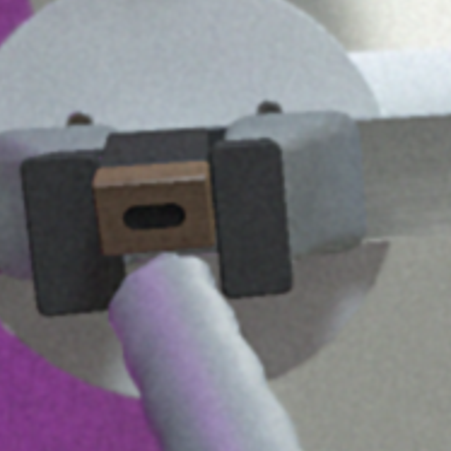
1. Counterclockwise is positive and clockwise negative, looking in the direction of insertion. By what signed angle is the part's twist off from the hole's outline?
+27°

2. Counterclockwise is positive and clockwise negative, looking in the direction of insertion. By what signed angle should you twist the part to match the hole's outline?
-27°

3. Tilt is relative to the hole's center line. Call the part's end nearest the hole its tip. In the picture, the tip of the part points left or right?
left

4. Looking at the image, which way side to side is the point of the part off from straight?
Left

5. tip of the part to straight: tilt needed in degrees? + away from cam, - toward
+4°

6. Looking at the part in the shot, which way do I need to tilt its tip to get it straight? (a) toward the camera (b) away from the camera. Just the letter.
b

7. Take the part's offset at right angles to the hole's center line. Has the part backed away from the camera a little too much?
Yes
